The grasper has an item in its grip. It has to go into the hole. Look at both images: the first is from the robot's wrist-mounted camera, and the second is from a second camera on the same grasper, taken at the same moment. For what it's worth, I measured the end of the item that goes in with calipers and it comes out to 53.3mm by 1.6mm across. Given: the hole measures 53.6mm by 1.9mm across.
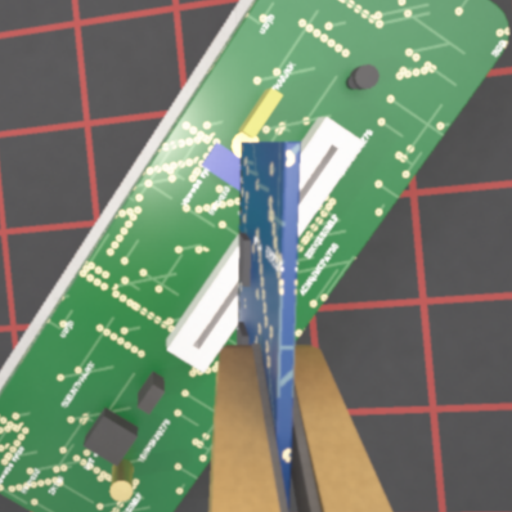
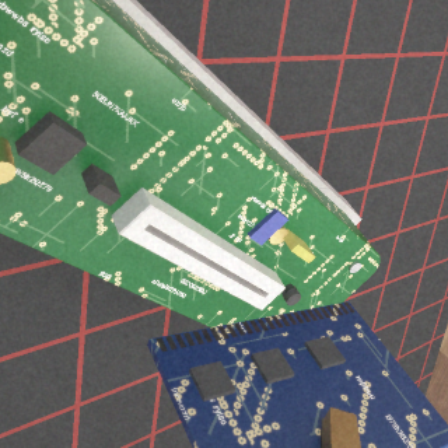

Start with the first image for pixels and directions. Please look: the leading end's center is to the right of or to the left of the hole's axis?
left
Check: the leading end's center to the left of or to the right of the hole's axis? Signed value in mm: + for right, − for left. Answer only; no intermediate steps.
-9
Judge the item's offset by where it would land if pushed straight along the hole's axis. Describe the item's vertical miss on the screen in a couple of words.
Too far down
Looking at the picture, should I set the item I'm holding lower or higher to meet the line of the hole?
higher
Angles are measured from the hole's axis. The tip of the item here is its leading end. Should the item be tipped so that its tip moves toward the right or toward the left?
Its tip should move toward the left.
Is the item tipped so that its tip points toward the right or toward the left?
Its tip points toward the right.
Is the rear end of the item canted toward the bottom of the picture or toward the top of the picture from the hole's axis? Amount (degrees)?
up, 1°
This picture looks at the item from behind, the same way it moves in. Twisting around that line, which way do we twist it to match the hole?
Clockwise.
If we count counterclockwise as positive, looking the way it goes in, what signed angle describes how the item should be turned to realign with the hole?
-33°
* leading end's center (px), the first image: (242, 296)
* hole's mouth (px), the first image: (263, 249)
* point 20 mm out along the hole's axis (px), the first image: (284, 271)
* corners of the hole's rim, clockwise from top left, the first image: (330, 144), (338, 149), (200, 348), (193, 344)
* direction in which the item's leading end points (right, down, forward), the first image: [0.05, -0.12, 0.99]
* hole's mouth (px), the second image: (213, 265)
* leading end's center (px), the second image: (259, 320)
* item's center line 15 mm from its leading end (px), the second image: (292, 370)
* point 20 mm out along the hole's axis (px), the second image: (243, 321)
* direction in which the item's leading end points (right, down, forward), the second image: [-0.54, -0.48, 0.69]
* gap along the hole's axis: 28 mm
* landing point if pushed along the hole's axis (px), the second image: (215, 240)
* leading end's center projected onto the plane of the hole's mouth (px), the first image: (222, 261)
